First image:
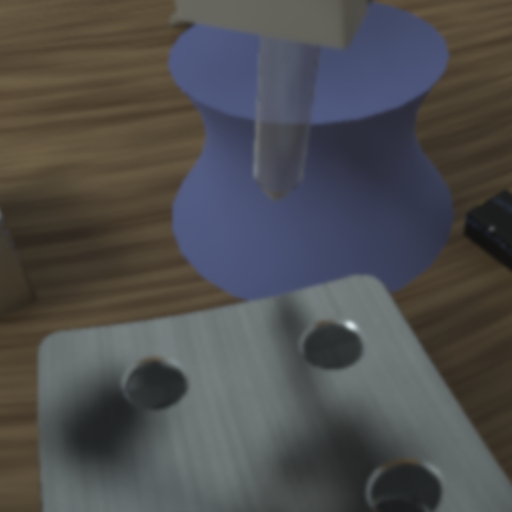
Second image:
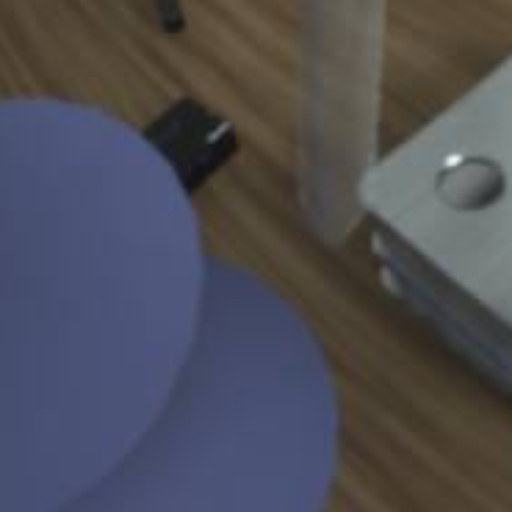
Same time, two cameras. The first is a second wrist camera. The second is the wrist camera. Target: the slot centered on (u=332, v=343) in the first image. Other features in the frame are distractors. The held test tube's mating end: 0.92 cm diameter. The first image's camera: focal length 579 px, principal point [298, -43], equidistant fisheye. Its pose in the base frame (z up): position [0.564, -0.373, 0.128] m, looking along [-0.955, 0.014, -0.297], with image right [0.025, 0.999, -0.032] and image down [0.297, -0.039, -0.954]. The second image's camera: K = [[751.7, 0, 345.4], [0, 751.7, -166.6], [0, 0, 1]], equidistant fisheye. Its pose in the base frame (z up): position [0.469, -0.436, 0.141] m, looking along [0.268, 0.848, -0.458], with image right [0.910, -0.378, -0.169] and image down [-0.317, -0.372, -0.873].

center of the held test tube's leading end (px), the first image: [276, 197]
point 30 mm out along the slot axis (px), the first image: [333, 234]
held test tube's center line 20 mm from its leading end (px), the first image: [282, 134]
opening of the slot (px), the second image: [471, 181]
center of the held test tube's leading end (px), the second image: [334, 239]
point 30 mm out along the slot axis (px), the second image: [459, 59]
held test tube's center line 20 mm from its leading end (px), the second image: [338, 130]
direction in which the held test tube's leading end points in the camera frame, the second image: [-0.03, 0.96, 0.28]
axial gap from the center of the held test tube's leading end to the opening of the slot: 16.0 mm
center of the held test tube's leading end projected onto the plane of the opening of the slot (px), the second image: [353, 290]
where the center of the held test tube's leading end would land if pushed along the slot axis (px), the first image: [280, 251]
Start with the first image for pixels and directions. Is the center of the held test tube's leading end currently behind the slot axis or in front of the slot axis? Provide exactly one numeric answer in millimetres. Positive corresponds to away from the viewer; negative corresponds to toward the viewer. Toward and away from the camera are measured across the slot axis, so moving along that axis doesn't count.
25.6
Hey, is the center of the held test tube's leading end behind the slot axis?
yes
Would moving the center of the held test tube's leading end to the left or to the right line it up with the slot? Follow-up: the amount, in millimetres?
9.6 mm right
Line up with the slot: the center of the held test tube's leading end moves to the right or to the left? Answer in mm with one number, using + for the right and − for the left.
9.6
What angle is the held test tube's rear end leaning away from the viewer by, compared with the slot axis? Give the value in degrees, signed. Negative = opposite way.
-15
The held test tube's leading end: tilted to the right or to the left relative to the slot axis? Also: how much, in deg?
6 degrees left
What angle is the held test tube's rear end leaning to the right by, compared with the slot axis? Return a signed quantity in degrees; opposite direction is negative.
6
